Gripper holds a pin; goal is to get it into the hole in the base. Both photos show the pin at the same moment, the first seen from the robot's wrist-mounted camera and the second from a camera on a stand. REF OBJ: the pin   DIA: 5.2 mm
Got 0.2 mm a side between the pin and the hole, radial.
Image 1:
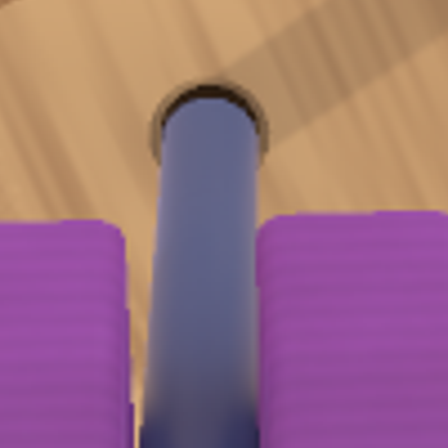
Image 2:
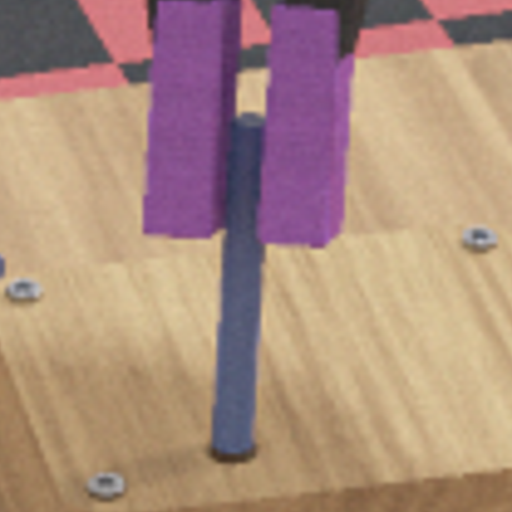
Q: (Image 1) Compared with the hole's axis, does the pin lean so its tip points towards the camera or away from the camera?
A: Towards

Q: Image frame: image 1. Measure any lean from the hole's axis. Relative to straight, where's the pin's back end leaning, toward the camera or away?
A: It's leaning away from the camera.

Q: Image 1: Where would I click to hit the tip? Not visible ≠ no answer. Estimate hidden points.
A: (209, 138)

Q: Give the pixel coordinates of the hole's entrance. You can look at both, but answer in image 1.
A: (209, 135)

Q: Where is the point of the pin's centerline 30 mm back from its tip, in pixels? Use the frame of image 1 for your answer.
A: (200, 432)

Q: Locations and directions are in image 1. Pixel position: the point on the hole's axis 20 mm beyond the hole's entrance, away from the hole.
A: (207, 261)

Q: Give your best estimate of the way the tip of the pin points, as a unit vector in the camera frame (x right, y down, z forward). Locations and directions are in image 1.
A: [0.02, -0.28, 0.96]

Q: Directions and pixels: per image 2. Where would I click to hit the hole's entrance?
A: (231, 449)

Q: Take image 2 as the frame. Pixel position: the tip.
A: (231, 446)

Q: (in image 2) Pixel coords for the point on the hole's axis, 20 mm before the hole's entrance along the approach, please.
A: (235, 310)

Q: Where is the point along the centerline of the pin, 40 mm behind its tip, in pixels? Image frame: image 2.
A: (250, 143)

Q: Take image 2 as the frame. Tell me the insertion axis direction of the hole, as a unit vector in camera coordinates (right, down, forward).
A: [0.00, 0.78, 0.63]

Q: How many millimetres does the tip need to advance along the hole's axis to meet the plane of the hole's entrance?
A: 0.4 mm

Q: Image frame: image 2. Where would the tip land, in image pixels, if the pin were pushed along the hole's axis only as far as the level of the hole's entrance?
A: (231, 449)

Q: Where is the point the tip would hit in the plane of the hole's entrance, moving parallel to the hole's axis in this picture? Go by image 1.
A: (209, 135)
